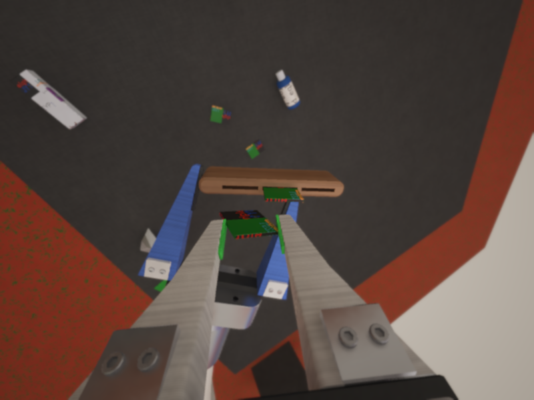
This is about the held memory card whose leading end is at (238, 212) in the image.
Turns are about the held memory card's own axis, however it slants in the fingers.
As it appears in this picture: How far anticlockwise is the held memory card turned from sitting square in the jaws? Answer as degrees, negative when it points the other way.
-11
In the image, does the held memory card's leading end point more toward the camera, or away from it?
Away
